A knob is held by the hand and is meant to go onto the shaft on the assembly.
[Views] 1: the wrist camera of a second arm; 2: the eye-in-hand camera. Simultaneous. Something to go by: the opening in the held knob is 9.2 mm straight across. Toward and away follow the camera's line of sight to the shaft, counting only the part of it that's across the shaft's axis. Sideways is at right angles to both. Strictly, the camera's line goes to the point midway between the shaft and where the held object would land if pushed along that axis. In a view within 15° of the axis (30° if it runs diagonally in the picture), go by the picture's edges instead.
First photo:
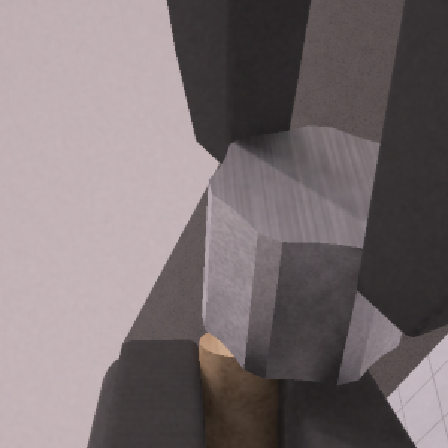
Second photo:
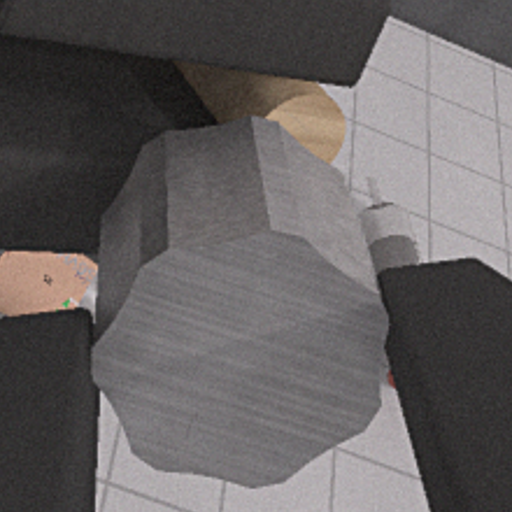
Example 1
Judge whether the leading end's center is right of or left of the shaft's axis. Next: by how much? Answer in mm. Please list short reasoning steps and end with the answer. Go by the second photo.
Leading end at (228, 228), shaft at (299, 141)
Gap along the axis ≈ 5.3 mm
Pushed straight on, it lands at (202, 188)
Its miss has a component of 105.7 px left
Scale that way ≈ 12.25 px/mm
Offset = 105.7 / 12.25 = 8.6 mm
Final answer: left, 8.6 mm

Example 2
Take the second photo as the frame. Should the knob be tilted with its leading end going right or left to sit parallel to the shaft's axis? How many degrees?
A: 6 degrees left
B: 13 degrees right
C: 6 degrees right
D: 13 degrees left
D

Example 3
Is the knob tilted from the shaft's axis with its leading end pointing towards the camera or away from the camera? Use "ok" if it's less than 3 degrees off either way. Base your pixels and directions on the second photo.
away
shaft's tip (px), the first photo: (239, 341)
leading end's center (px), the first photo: (300, 318)
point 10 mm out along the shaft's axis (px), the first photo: (240, 253)
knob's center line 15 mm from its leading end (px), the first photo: (321, 189)
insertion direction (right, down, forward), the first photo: [0.01, 0.92, 0.39]
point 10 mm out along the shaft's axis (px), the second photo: (357, 212)
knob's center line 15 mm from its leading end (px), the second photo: (243, 356)
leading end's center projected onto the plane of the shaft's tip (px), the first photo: (298, 366)
